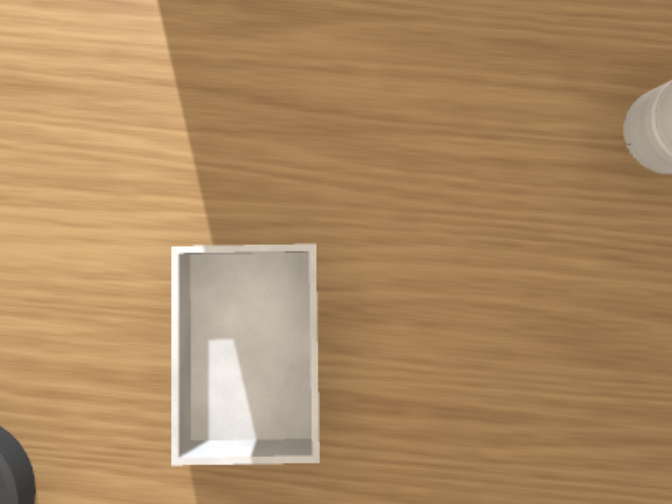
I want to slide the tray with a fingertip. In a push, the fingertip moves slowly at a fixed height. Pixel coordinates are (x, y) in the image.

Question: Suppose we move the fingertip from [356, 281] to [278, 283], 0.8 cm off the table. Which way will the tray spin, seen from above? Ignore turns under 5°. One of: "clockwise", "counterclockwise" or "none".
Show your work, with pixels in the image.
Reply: In the image, it goes mostly left.
The center of mass is at [249, 347].
The push's line passes above the center of mass.
Pushing left, above the center of mass, turns it counterclockwise.
Answer: counterclockwise
